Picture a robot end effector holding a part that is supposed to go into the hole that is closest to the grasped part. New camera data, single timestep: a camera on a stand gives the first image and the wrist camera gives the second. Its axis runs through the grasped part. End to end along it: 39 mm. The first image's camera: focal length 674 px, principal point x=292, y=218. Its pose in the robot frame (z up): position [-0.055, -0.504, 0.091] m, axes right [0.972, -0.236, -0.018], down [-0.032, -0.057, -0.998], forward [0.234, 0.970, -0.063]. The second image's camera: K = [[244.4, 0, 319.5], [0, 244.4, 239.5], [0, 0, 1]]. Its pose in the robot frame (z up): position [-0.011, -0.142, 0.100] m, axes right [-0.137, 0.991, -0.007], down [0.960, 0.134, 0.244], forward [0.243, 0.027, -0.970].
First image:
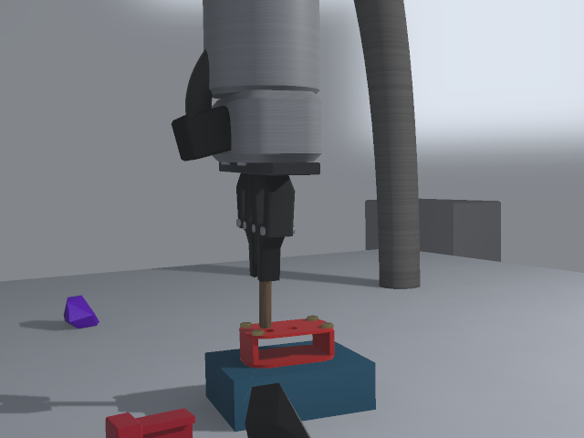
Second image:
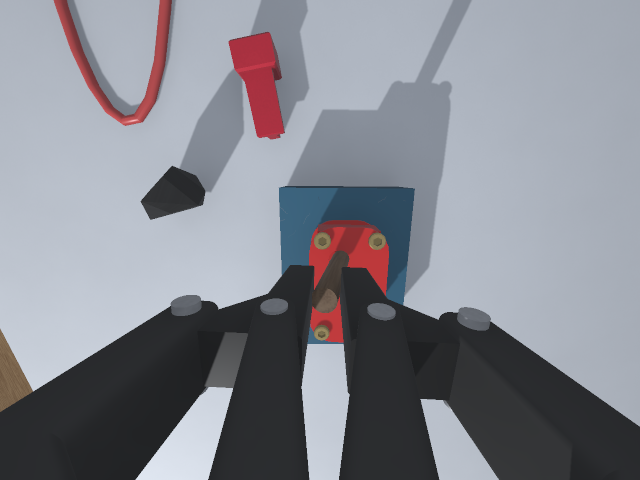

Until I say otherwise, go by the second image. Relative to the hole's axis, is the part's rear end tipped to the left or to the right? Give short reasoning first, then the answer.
Tip at x=340, y=258
30 mm back along its center line: x=329, y=287
If it were straight, that would be at x=348, y=292
The difference has a component of 17.8 px to the left
At about 3.48 px/mm, that's 17.8 / 3.48 = 5.1 mm
Its rear end leans asin(5.1 / 30) = 10° that way, so its tip points to the right
Answer: left
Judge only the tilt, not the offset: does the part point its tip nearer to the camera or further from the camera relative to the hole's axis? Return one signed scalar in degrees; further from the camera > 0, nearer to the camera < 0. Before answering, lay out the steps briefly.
Tip at x=340, y=258
30 mm back along its center line: x=329, y=287
If it were straight, that would be at x=348, y=292
The difference has a component of 7.7 px nearer to the camera
At about 3.2 px/mm, that's 7.7 / 3.2 = 2.4 mm
Its rear end leans asin(2.4 / 30) = 5° that way, so its tip points further from the camera
Answer: +5
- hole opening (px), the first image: x=267, y=330
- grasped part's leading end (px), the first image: x=265, y=326
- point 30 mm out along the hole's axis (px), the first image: x=266, y=278
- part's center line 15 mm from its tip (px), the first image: x=265, y=301
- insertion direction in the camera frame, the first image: [0.02, 1.00, 0.06]
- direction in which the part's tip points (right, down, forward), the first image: [-0.01, 0.97, 0.25]
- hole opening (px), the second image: x=337, y=259
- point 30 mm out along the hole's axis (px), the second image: x=343, y=291
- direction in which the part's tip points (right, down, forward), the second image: [0.19, -0.20, 0.96]
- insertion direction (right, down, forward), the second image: [0.01, -0.24, 0.97]
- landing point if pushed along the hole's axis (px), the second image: x=340, y=256
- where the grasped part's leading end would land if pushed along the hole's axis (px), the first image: x=265, y=330
